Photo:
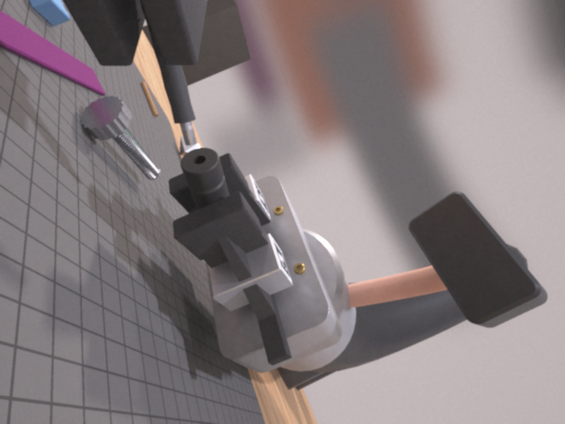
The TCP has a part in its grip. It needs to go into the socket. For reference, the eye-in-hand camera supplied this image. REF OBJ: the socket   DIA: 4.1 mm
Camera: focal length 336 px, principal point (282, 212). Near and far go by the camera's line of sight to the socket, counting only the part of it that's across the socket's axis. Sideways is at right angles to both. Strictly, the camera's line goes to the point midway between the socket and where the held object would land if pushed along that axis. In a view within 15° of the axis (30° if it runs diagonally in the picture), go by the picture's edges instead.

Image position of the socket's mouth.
(199, 159)
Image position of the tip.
(191, 143)
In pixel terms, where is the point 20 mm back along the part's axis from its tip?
(172, 74)
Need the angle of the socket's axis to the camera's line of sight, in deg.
50 deg
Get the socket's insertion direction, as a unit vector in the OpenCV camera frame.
[0.05, 0.62, 0.78]
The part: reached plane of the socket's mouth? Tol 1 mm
No
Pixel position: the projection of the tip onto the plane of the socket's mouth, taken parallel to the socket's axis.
(196, 158)
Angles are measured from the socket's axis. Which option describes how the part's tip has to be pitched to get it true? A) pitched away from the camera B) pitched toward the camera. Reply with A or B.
A
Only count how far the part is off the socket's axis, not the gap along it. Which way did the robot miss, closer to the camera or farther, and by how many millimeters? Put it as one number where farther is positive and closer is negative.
+1.0 mm
